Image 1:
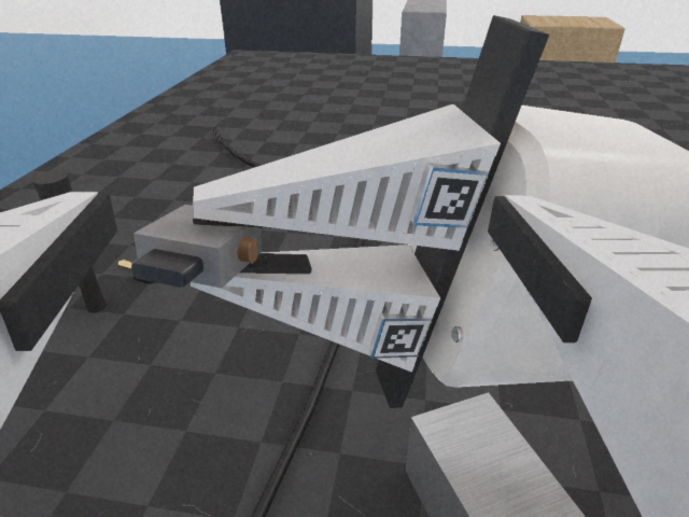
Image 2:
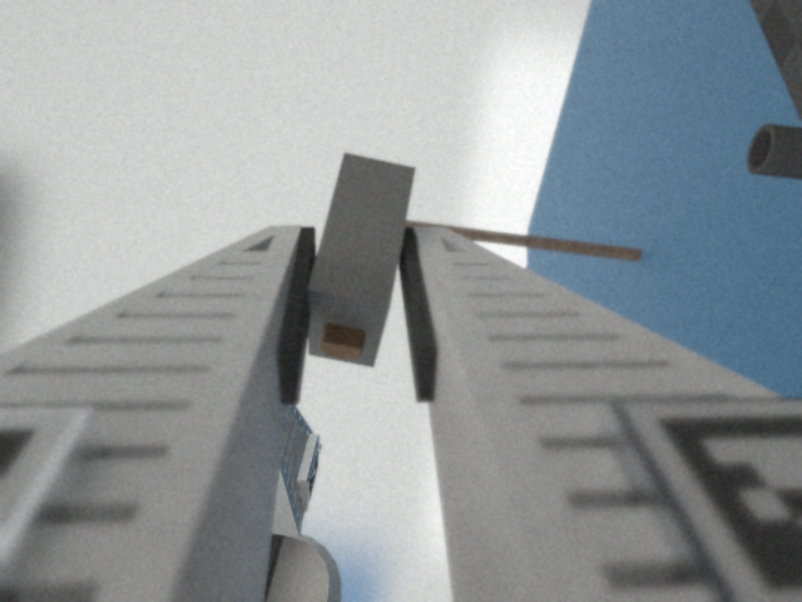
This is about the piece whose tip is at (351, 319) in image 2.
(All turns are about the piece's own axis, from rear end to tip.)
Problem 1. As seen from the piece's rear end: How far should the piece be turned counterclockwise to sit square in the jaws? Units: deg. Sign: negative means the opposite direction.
10.8

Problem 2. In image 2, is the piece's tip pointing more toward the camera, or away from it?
away
